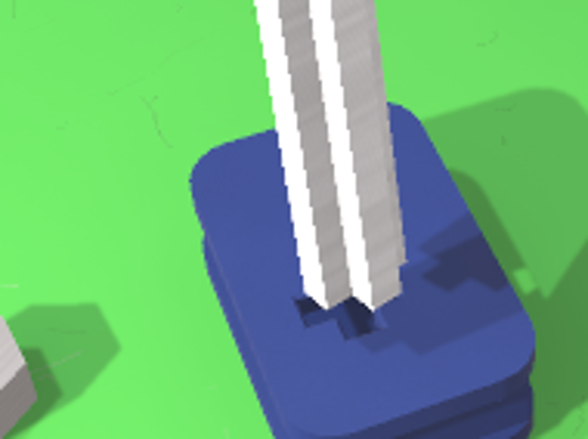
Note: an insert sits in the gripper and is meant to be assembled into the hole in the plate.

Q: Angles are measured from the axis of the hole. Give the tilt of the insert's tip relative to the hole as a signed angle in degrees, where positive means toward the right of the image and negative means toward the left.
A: +2°
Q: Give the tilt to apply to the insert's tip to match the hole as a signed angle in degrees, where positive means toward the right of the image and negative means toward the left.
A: -2°
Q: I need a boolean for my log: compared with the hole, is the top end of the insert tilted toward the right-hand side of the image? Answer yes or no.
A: no
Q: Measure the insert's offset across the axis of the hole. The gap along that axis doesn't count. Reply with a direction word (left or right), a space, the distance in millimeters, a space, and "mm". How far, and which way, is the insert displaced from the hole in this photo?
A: right 1 mm
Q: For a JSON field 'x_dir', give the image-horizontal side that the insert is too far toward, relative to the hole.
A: right
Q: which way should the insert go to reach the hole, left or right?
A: left
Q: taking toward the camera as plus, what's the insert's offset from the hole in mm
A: +6 mm
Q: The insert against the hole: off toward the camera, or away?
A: toward the camera
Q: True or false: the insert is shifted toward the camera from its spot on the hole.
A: True
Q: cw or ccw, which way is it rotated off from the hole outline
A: ccw
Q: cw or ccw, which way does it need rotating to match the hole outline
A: cw
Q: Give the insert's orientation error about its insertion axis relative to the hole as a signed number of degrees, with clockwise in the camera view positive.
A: -18°
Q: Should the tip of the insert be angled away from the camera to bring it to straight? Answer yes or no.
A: yes
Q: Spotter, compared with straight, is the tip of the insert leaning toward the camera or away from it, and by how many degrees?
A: Toward the camera, 9°
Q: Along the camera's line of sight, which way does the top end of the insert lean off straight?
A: Away from the camera
